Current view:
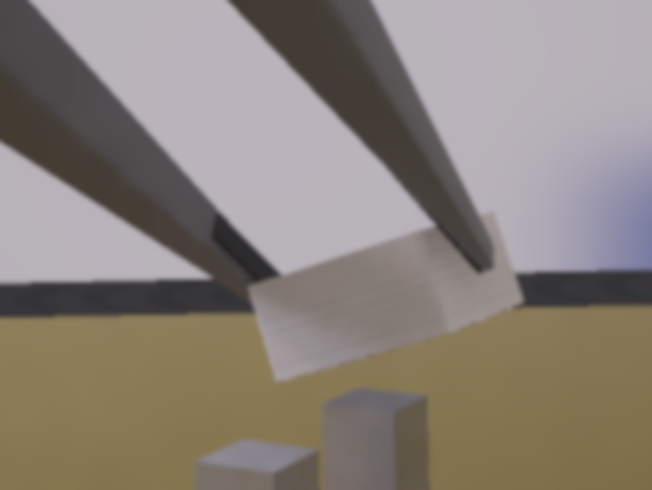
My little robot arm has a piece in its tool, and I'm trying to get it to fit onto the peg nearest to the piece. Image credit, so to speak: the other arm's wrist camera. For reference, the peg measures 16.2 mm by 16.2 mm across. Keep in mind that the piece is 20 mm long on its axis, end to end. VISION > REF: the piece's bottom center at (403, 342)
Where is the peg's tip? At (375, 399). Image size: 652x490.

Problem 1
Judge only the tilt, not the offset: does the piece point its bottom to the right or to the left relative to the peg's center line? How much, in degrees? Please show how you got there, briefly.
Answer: Bottom at (403, 342)
20 mm back along its center line: (373, 249)
If it were straight, that would be at (401, 246)
The difference has a component of 27.2 px to the left
At about 4.81 px/mm, that's 27.2 / 4.81 = 5.7 mm
Its tail end leans asin(5.7 / 20) = 17° that way, so its bottom points to the right
Final answer: Right, 17°
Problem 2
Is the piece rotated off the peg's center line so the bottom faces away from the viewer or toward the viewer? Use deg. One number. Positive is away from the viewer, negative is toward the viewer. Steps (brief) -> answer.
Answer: If it were straight, the piece would be seen about 79° from end-on
It's seen about 88° from end-on
Its tail end leans 88 - 79 = 9° away from the viewer, so its bottom points toward the viewer
Final answer: -9
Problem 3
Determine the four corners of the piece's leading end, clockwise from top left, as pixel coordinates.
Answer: (273, 384), (362, 349), (526, 301), (452, 333)
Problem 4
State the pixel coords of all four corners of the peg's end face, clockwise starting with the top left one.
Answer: (321, 404), (358, 387), (427, 394), (393, 412)
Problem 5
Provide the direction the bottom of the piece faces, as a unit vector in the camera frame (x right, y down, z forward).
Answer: [0.30, 0.94, -0.14]
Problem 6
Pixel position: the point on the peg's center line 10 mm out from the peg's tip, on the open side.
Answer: (373, 351)
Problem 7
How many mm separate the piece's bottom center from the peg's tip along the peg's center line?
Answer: 10.9 mm
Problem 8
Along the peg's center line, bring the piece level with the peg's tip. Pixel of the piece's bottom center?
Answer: (404, 394)
